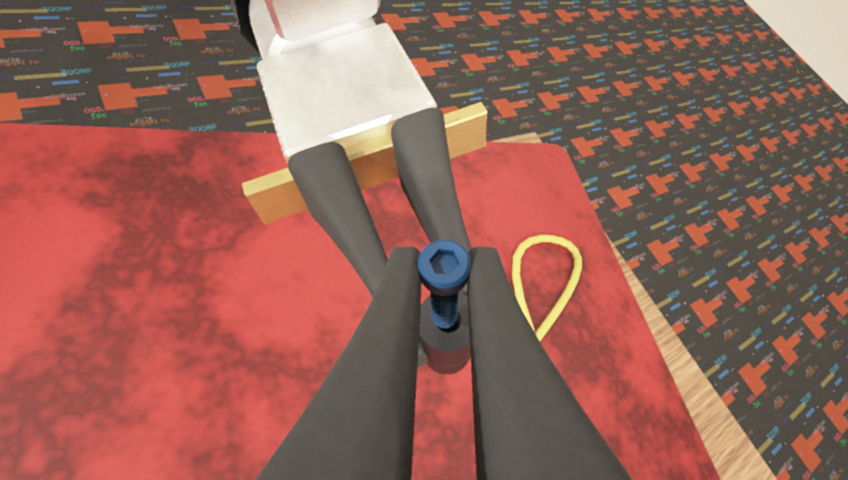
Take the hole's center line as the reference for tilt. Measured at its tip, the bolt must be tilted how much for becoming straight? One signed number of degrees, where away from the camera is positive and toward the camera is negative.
+2°
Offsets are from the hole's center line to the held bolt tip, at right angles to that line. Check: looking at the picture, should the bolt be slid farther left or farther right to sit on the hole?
Farther right
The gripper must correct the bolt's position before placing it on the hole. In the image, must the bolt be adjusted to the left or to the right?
To the right
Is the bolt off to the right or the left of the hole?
It's off to the left.
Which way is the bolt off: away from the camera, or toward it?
toward
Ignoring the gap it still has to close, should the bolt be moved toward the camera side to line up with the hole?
No
